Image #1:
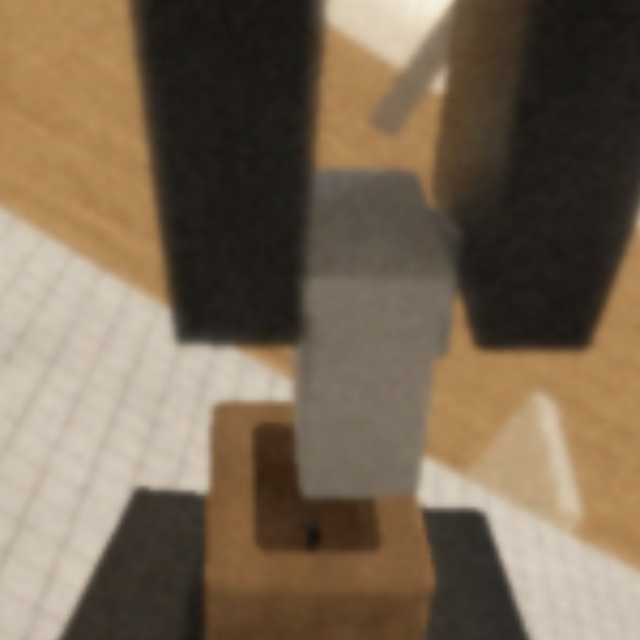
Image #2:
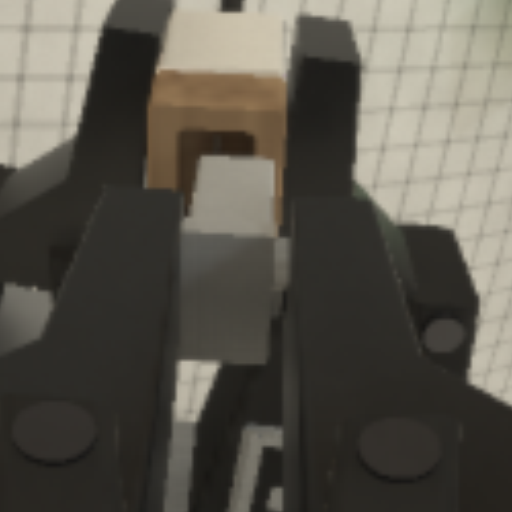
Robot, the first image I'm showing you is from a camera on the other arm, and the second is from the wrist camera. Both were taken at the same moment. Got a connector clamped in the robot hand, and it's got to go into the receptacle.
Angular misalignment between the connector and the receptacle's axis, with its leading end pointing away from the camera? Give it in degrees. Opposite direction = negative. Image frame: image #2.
1
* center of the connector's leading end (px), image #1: (352, 437)
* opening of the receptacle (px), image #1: (313, 484)
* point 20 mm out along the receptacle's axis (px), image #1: (337, 189)
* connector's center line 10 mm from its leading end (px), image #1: (362, 291)
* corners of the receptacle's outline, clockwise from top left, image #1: (252, 422), (364, 424), (383, 553), (254, 552)
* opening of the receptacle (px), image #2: (214, 186)
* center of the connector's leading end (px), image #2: (234, 209)
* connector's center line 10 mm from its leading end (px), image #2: (228, 270)
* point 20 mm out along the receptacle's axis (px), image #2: (202, 315)
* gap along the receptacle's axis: 3.9 mm
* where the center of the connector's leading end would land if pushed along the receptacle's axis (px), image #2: (235, 188)
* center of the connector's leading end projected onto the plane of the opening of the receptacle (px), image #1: (346, 485)
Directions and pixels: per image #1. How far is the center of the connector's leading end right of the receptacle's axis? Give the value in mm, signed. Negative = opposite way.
2.0
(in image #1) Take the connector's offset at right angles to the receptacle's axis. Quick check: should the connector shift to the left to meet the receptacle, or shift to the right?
It should shift to the left.
